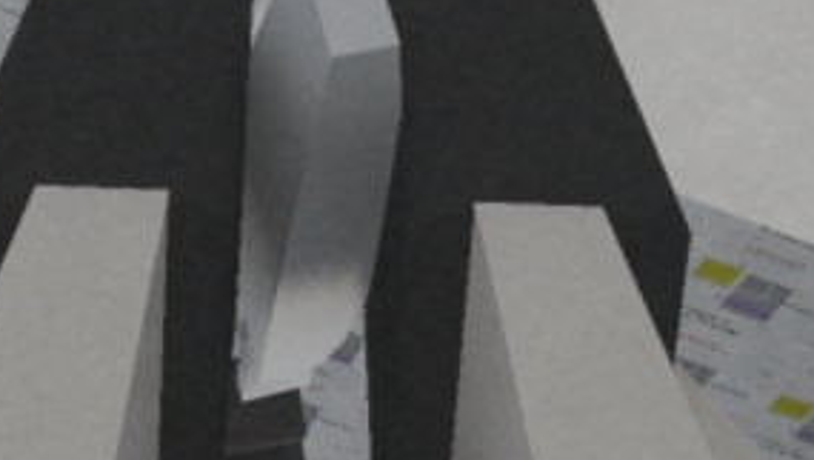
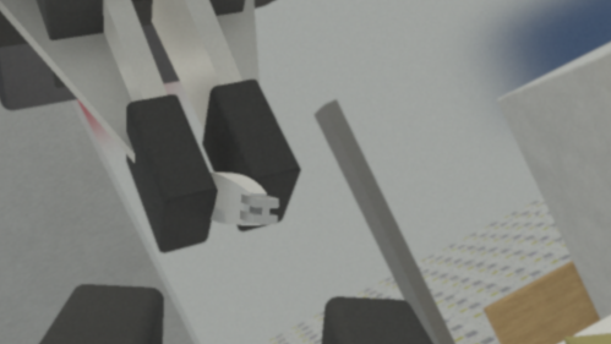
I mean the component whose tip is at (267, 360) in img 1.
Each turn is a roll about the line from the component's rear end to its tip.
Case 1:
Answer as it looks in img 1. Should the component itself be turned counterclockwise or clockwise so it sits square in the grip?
Clockwise

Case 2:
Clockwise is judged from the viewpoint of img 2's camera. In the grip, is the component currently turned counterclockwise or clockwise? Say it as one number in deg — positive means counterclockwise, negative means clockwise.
-16.1

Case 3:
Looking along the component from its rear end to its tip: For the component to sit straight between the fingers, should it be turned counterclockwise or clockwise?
Clockwise
